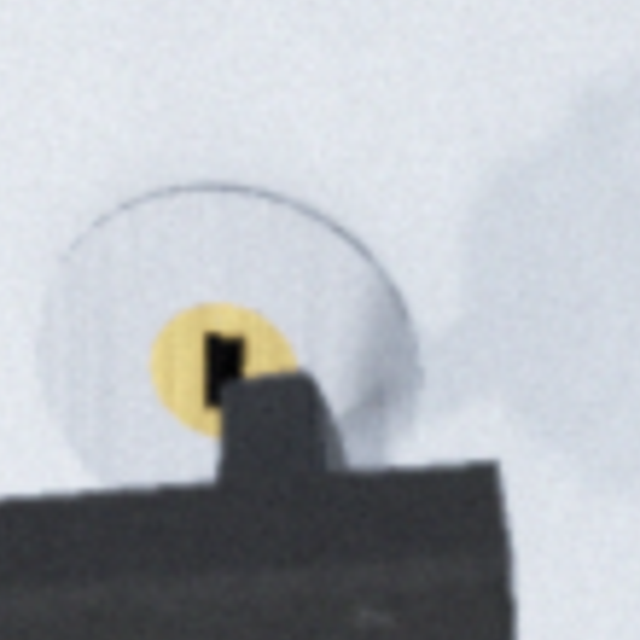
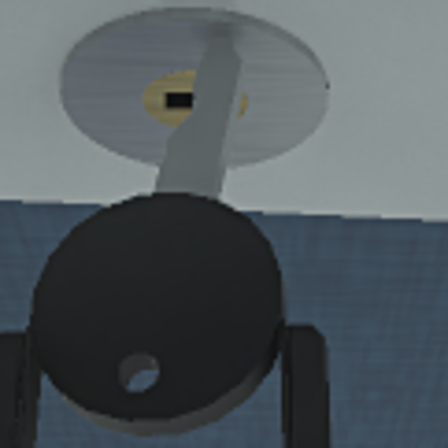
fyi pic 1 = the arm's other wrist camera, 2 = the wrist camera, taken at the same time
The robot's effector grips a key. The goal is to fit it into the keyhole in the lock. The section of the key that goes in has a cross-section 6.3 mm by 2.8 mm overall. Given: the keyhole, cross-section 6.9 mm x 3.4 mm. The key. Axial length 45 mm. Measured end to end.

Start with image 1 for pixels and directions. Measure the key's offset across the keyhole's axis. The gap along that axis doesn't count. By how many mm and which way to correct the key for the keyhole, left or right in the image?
11.8 mm left

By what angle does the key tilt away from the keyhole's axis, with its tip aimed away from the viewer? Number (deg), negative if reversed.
10

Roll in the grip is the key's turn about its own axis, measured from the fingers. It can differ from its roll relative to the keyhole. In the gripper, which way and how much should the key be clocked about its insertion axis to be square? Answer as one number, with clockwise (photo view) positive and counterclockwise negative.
9°

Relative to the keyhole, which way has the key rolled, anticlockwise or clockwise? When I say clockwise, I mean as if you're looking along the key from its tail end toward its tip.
Anticlockwise

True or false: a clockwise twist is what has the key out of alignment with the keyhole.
False
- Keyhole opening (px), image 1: (224,372)
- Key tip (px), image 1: (367,416)
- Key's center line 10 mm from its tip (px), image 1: (349,455)
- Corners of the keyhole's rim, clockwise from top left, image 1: (203,331), (246,335), (245,413), (202,408)
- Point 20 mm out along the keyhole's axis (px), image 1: (167,495)
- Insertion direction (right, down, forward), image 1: [0.18, -0.46, 0.87]
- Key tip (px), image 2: (221,45)
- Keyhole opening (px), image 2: (195,101)
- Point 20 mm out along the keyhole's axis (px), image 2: (191,255)
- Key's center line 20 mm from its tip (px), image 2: (184,203)
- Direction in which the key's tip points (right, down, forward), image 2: [0.17, -0.90, 0.40]
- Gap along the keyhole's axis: 0.4 mm
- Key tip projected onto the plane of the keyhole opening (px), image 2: (221,42)
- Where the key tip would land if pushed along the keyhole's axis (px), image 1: (368,413)

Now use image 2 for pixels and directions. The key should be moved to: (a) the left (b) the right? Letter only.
a
